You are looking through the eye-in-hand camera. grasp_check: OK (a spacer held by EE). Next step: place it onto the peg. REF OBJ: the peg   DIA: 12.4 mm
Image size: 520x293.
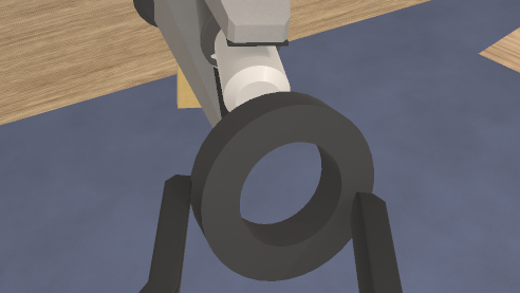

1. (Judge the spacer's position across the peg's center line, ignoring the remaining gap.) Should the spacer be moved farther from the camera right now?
No
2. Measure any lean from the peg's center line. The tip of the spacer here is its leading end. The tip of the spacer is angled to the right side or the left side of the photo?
It is angled to the left side.
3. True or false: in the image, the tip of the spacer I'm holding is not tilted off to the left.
False
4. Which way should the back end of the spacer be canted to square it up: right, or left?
It should be canted left.
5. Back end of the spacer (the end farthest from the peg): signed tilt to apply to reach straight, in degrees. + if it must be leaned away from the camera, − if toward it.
12°
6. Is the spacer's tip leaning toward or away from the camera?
It's leaning away from the camera.
